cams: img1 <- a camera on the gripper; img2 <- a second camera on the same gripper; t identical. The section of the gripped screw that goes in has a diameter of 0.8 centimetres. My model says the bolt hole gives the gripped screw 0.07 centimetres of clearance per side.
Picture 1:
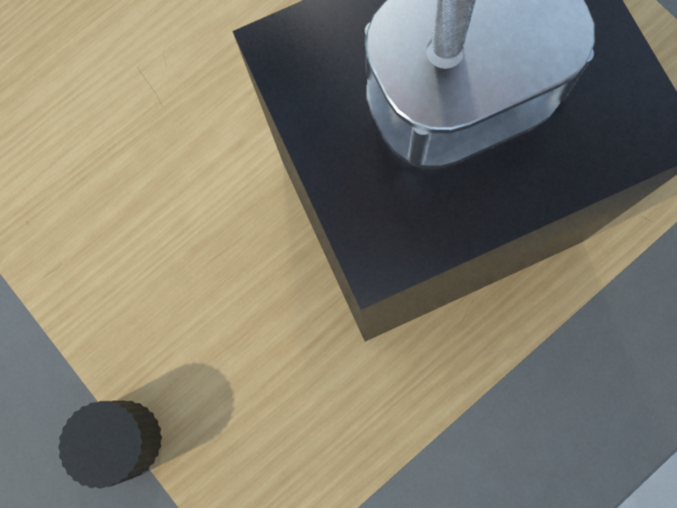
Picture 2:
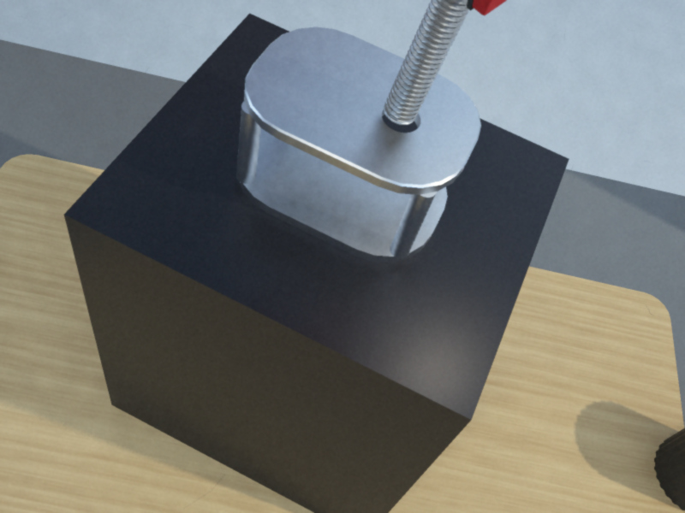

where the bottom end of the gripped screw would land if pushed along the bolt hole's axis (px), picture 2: (397, 118)
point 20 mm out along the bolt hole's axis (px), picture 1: (454, 7)
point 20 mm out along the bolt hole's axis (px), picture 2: (424, 50)
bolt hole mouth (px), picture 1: (445, 50)
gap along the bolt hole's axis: 1.5 mm
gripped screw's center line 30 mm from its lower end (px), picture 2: (450, 3)
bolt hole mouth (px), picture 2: (401, 117)

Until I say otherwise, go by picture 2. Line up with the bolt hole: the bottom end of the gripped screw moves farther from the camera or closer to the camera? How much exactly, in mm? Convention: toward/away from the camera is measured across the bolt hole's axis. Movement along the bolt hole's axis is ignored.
farther, 0.6 mm

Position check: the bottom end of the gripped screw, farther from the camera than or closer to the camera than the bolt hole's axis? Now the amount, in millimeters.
closer, 0.6 mm
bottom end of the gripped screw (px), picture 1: (447, 44)
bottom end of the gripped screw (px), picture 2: (398, 113)
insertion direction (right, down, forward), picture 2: [-0.17, 0.54, 0.82]
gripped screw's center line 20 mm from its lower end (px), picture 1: (454, 10)
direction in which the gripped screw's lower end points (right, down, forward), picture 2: [-0.28, 0.57, 0.77]
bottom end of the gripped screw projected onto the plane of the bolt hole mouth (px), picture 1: (446, 47)
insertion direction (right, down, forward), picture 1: [0.05, 0.19, 0.98]

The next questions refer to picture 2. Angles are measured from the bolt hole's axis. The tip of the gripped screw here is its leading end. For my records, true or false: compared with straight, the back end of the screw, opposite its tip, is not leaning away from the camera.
False

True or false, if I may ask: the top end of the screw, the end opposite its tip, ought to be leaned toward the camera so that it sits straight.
True
